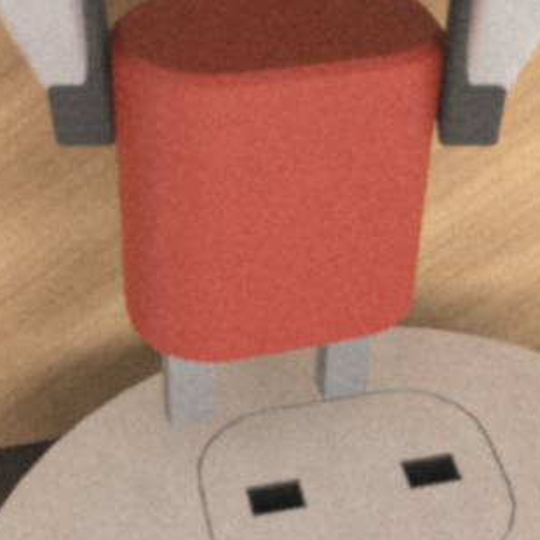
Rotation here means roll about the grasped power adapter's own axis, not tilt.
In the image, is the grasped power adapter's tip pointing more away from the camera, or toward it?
away

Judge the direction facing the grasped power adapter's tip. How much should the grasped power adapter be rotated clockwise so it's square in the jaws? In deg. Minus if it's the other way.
-18
